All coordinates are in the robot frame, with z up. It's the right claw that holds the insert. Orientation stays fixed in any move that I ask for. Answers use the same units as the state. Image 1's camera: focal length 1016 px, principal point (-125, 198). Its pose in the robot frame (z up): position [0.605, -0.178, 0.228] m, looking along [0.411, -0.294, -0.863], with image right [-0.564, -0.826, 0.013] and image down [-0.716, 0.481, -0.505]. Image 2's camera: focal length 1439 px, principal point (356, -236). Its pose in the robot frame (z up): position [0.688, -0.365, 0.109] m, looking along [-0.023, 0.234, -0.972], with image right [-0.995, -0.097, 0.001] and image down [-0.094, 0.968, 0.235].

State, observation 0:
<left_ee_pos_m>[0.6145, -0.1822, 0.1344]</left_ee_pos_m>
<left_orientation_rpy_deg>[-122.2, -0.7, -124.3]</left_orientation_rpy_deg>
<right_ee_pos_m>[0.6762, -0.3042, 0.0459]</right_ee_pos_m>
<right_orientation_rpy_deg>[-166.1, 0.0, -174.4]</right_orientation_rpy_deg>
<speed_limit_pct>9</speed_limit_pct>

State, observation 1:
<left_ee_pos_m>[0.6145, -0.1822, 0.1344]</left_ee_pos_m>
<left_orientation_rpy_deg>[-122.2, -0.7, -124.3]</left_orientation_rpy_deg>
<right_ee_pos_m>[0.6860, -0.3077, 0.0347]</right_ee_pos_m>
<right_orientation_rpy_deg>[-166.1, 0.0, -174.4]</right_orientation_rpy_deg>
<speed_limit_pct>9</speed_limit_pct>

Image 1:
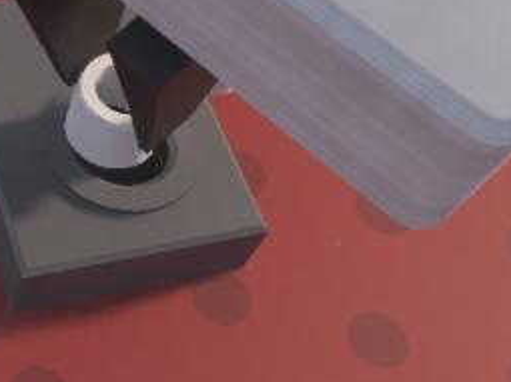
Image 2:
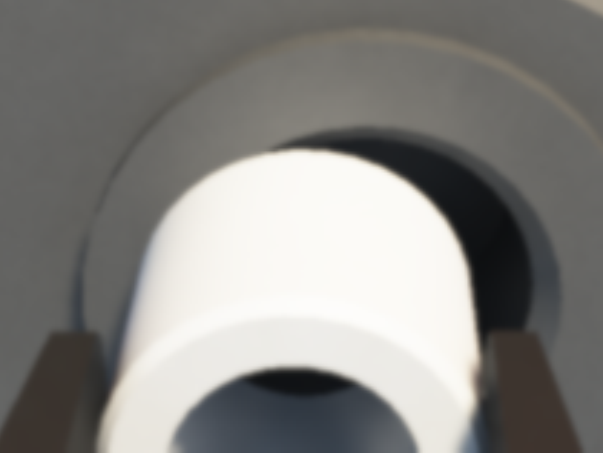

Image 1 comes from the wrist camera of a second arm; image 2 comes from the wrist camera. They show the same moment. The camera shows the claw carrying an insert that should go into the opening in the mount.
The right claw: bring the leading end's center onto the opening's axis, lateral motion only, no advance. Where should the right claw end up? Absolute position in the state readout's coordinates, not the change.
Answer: [0.6817, -0.3079, 0.0347]

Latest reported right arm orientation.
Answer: [-166.1, 0.0, -174.4]
